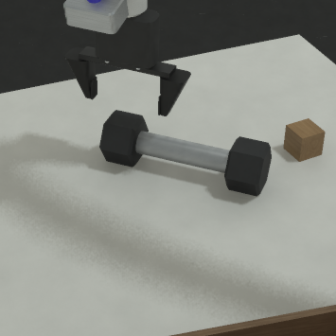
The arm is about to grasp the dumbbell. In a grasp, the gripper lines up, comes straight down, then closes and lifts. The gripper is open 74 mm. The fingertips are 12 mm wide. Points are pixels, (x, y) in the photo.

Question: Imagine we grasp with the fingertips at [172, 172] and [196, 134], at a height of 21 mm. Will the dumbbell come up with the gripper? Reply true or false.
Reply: true
